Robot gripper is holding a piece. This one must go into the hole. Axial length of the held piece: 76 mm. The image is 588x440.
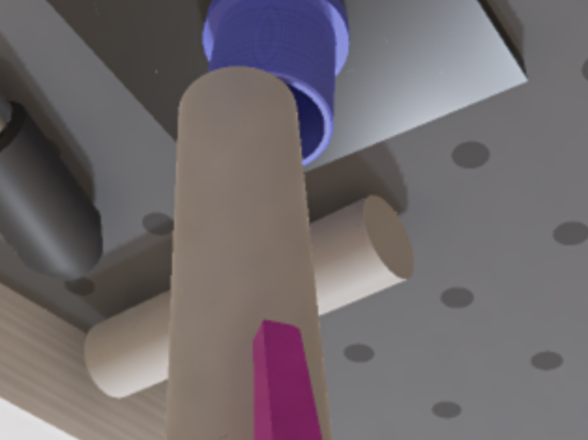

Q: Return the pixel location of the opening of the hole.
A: (265, 125)
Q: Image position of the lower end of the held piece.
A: (237, 114)
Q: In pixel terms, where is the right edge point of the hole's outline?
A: (324, 133)
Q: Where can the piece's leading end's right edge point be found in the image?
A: (296, 117)
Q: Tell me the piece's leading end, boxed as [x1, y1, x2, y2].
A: [178, 66, 296, 158]
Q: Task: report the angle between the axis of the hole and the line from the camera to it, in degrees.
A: 42 degrees
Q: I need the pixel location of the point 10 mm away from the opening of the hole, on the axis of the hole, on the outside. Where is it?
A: (260, 171)
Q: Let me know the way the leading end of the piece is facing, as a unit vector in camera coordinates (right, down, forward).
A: [0.00, -0.61, 0.79]
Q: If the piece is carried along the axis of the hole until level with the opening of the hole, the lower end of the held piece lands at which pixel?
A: (239, 104)
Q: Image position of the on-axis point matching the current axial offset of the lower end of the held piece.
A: (264, 135)
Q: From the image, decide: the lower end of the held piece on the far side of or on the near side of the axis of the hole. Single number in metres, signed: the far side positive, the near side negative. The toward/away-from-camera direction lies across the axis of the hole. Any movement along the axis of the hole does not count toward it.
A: -0.0035
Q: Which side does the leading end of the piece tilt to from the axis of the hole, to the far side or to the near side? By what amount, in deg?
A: far side, 3 degrees
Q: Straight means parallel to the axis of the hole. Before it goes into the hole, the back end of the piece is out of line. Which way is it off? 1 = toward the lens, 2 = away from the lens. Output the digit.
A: 1
